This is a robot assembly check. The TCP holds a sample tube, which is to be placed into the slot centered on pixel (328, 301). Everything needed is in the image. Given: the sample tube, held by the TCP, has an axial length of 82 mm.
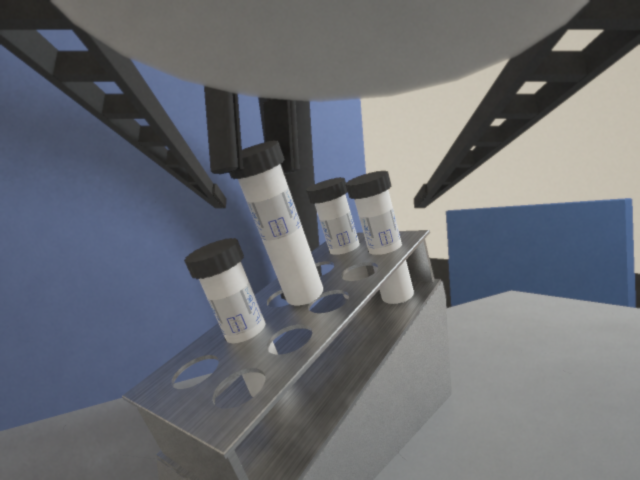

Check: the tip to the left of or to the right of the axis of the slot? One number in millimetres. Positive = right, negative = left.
-11

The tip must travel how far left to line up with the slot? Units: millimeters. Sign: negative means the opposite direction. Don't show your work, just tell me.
-11

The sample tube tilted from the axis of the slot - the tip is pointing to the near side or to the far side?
far side

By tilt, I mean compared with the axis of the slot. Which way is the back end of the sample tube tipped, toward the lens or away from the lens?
Toward the lens

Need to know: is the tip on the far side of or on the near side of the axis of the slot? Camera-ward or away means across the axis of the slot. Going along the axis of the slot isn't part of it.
far side

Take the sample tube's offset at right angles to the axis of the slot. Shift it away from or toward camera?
Toward
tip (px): (305, 294)
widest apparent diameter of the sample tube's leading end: 35 px
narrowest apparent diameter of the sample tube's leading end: 18 px
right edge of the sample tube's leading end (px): (321, 288)
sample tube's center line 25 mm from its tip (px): (290, 255)
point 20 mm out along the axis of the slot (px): (317, 266)
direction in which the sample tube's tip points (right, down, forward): [0.29, 0.87, 0.41]
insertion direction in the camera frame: [0.29, 0.90, 0.31]
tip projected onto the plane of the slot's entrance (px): (305, 296)
